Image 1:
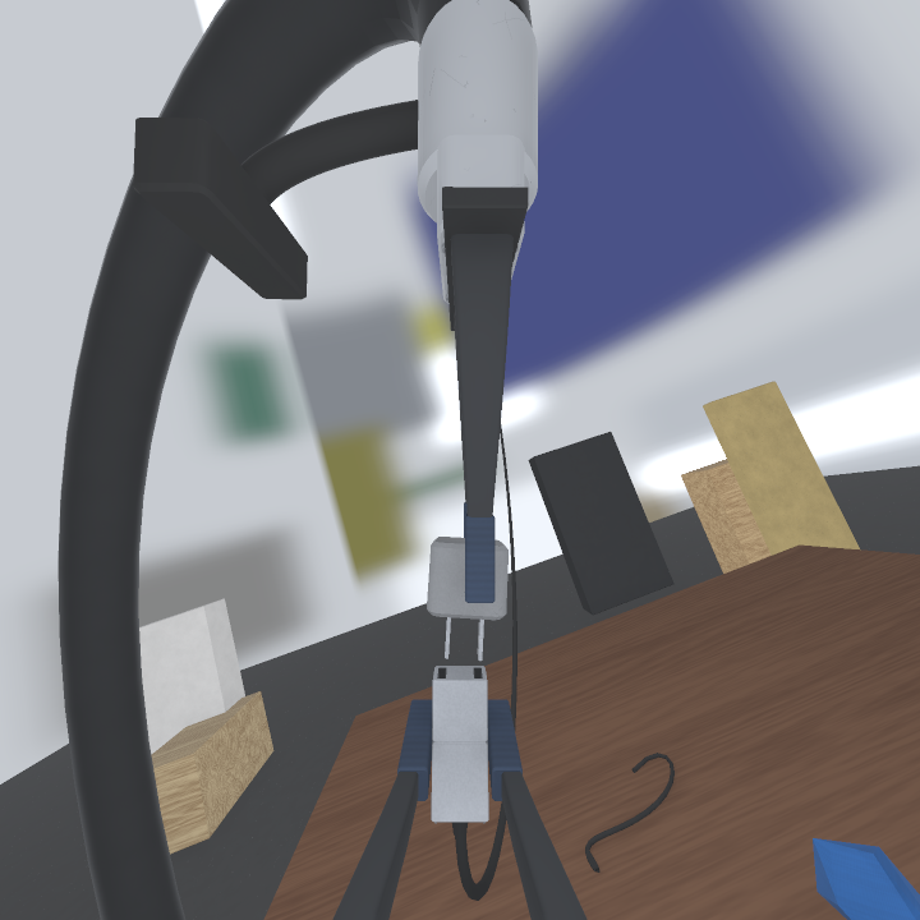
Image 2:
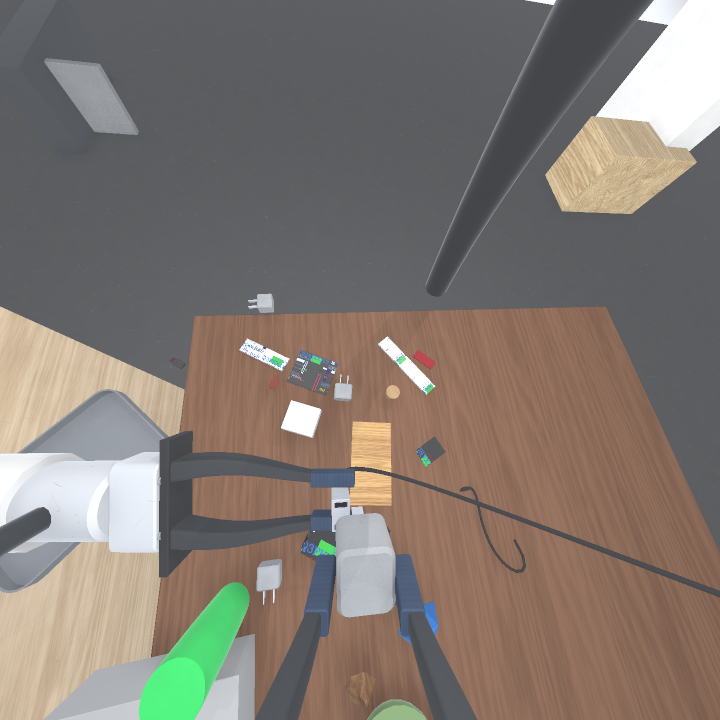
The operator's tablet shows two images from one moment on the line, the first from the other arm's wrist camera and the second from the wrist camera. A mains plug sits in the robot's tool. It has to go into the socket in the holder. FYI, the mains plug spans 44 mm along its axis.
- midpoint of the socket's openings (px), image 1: [459, 672]
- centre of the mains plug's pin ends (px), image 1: [463, 656]
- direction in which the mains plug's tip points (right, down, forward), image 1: [-0.06, 0.99, -0.13]
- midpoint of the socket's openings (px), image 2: [341, 515]
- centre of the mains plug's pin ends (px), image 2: [356, 518]
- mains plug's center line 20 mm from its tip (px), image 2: [360, 543]
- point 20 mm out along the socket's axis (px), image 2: [342, 538]
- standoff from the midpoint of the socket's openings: 1.4 mm
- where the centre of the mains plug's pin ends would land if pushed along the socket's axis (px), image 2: [356, 516]
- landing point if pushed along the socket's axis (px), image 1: [463, 660]

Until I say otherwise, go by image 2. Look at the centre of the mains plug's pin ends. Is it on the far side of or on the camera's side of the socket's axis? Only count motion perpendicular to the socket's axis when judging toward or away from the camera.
far side

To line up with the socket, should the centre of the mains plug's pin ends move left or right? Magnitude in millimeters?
9.1 mm left

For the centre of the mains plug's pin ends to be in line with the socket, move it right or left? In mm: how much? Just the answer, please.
9.1 mm left

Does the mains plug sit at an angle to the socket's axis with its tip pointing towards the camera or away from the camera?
towards

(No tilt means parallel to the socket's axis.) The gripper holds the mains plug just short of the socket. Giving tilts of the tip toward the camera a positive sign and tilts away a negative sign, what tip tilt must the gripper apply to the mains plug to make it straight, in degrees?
-3.3°
